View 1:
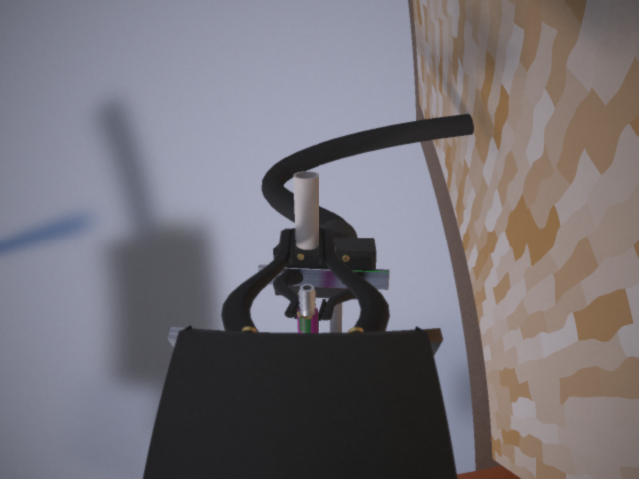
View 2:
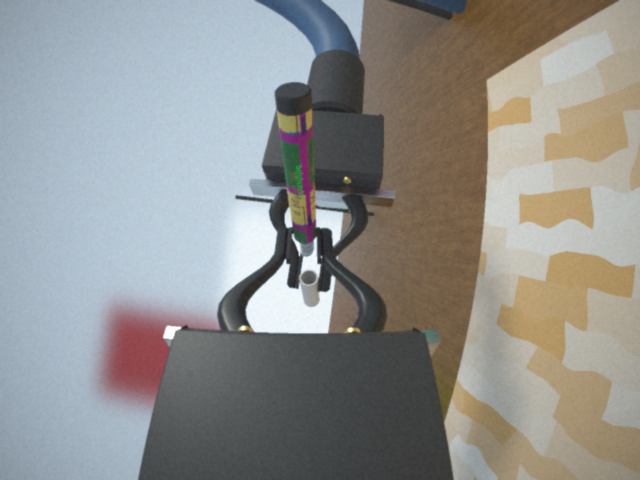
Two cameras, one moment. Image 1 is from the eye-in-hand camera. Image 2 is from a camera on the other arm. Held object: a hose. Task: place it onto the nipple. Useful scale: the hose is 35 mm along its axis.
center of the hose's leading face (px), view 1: (307, 244)
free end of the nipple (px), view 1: (306, 288)
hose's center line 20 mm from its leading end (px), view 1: (306, 206)
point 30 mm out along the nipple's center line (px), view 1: (305, 235)
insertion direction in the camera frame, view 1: [0.01, 0.90, 0.43]
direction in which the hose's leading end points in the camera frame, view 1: [0.01, 0.88, 0.47]
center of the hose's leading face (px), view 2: (308, 277)
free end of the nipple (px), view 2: (306, 251)
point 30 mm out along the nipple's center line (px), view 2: (309, 277)
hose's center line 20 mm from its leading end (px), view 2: (310, 290)
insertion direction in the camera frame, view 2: [-0.03, -0.59, -0.81]
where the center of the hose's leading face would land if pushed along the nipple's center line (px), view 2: (306, 256)
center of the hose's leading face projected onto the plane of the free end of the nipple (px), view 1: (308, 284)
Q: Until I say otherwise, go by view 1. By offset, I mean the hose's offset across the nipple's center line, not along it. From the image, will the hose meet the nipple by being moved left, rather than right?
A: Yes
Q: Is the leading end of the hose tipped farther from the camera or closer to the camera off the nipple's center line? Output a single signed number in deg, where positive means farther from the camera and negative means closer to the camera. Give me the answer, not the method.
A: 2
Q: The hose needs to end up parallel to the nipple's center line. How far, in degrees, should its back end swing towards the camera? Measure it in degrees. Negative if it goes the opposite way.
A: -2
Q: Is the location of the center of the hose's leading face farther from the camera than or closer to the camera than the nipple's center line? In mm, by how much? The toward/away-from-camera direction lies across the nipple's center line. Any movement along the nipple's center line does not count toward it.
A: 3.4 mm farther
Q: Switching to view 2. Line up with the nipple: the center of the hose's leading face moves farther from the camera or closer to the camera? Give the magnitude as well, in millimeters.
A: 3.5 mm farther
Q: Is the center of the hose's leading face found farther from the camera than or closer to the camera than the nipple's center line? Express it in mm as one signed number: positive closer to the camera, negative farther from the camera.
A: 3.5
